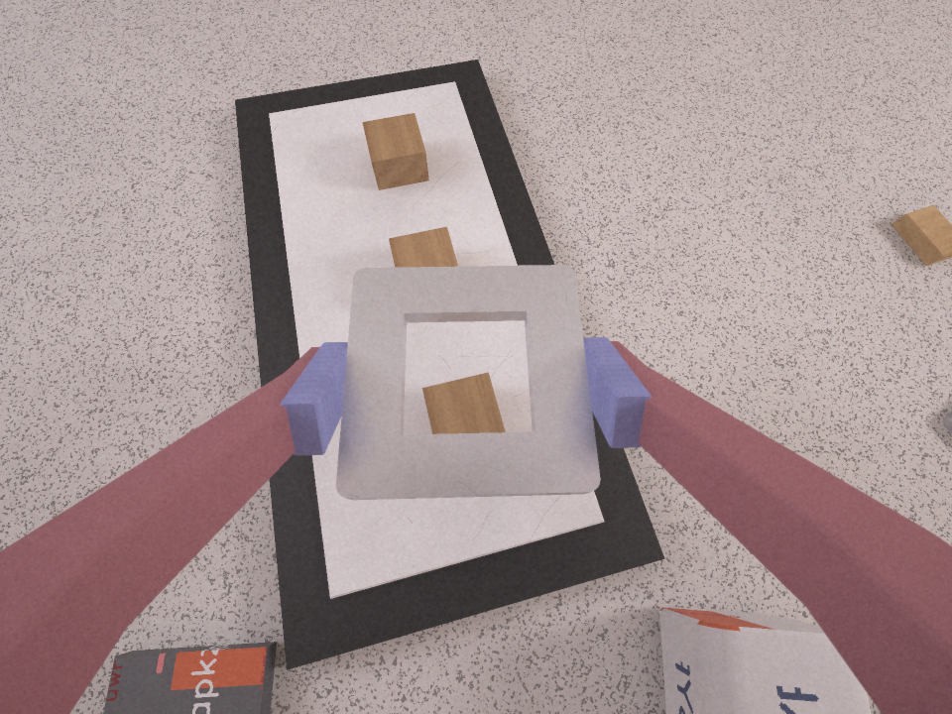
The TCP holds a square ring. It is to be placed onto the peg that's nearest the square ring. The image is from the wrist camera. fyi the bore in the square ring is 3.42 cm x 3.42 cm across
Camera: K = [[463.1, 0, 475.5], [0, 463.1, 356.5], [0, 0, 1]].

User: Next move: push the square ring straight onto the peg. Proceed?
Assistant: Not yet. Twist the square ring 13.0° counterclockwise, as seen from its back end. Then guide it straight on.
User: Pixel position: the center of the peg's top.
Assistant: (463, 412)
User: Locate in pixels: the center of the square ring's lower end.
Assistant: (466, 377)
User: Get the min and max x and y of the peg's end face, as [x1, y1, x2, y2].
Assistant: [422, 372, 507, 455]
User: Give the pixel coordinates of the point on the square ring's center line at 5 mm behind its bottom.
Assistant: (466, 370)
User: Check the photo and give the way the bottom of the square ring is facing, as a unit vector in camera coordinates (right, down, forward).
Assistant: [-0.01, 0.37, 0.93]
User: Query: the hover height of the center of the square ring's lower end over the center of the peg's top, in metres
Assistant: 0.0388
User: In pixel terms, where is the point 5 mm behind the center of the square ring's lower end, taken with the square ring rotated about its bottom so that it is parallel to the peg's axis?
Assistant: (466, 370)
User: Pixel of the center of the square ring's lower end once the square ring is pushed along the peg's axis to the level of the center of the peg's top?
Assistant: (467, 413)
